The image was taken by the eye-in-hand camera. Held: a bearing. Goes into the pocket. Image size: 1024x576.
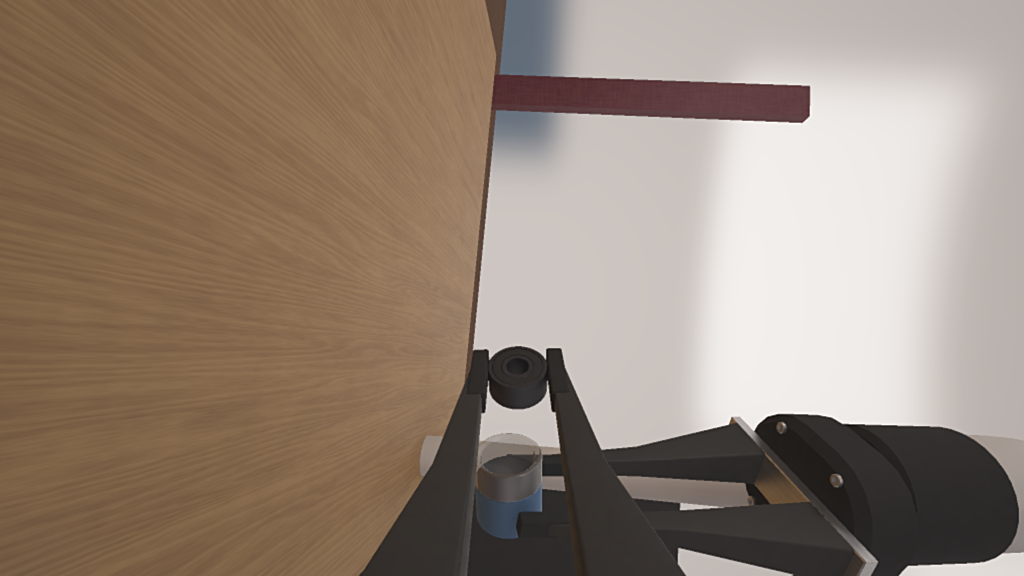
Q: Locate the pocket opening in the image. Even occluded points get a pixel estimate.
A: (507, 453)
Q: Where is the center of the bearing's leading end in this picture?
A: (518, 386)
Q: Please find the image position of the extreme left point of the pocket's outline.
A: (480, 454)
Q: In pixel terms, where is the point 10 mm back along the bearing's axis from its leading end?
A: (517, 366)
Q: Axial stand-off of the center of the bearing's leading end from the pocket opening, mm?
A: 31 mm
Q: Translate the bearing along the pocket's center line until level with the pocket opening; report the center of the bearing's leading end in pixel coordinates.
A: (519, 459)
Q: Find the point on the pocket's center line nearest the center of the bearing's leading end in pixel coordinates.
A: (505, 381)
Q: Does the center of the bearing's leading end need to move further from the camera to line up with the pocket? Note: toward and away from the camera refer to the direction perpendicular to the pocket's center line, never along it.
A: yes
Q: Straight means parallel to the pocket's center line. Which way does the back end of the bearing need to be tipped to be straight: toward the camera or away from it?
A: The back end needs to be tipped away from the camera.
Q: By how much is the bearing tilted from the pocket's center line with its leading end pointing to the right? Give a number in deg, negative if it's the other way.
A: 0
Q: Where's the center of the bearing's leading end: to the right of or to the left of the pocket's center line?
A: right
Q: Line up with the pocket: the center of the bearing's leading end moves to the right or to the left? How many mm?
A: left, 4 mm
